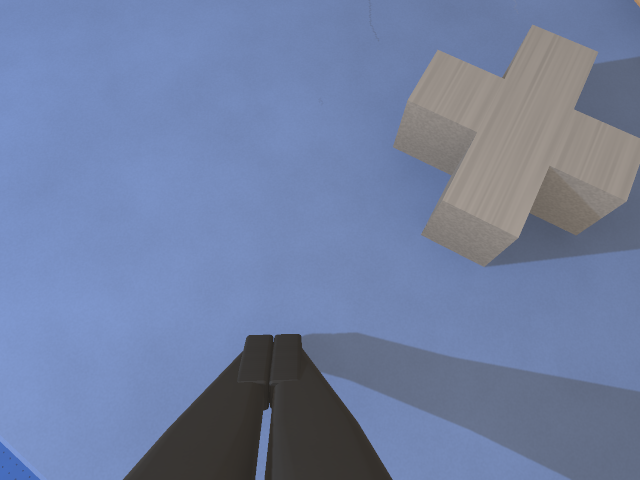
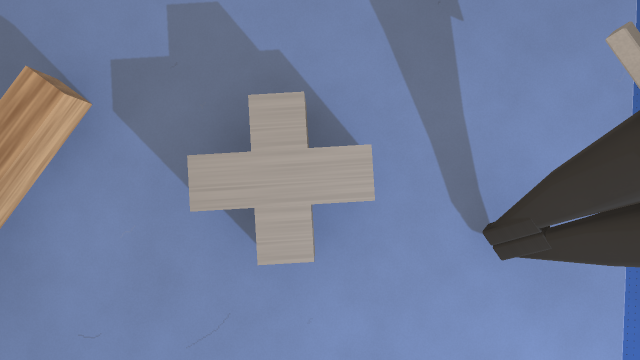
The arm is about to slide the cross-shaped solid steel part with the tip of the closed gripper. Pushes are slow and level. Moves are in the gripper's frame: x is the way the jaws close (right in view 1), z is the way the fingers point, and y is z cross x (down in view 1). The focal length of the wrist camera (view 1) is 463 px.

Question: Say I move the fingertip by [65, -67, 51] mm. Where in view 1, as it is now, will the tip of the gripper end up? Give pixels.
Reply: [446, 118]

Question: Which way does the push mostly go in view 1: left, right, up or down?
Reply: up

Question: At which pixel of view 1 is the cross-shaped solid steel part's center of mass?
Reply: [508, 144]

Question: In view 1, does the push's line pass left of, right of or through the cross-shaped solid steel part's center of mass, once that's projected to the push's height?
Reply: Left of it

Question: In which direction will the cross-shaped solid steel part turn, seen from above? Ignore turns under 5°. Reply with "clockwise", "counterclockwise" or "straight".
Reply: clockwise
